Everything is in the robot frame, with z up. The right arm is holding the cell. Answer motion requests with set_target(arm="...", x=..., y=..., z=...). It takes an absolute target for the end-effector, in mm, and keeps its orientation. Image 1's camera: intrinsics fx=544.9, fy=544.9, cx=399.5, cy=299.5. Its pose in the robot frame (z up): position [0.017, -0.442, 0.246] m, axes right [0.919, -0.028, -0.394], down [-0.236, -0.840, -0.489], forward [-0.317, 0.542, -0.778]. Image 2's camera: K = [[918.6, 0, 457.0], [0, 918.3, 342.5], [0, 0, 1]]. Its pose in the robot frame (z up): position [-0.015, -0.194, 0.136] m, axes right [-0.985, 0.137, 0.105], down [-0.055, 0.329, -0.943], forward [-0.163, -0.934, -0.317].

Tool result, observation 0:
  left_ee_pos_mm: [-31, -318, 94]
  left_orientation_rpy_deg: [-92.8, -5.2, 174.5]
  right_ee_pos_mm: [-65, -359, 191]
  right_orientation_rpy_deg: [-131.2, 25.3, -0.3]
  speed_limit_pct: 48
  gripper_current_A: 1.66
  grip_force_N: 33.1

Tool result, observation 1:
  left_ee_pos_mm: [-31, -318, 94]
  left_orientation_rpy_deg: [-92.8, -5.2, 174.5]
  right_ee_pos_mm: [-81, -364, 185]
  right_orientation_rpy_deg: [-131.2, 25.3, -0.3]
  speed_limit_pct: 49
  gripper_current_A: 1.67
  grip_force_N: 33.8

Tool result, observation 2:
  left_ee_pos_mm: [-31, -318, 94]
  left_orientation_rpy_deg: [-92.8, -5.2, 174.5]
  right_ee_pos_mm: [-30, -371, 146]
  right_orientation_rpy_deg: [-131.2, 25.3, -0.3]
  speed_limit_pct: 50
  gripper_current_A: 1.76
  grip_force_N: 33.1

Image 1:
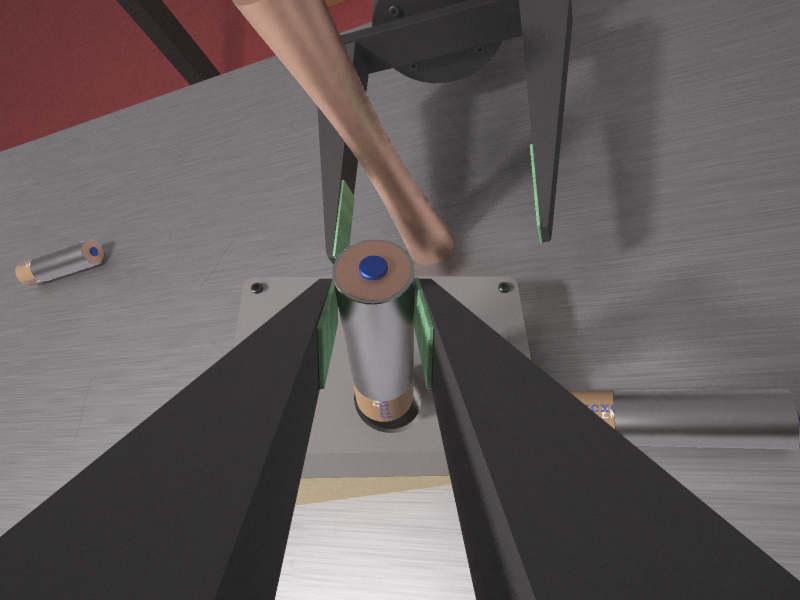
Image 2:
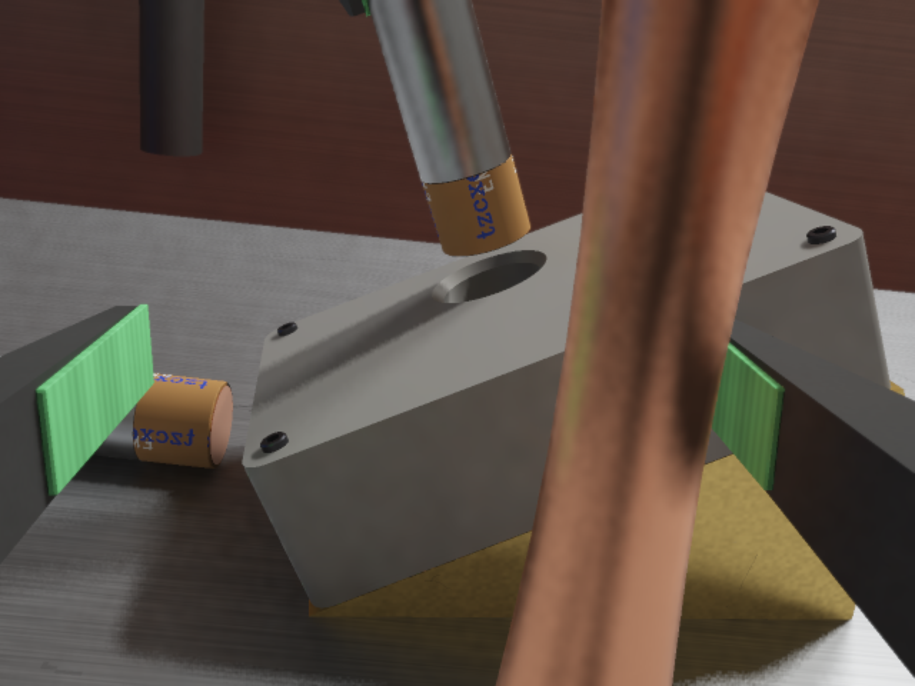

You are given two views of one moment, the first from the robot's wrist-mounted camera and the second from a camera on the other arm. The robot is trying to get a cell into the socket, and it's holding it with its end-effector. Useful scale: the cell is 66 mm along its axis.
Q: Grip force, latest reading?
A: 33.1 N
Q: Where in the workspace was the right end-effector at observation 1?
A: [-81, -364, 185]
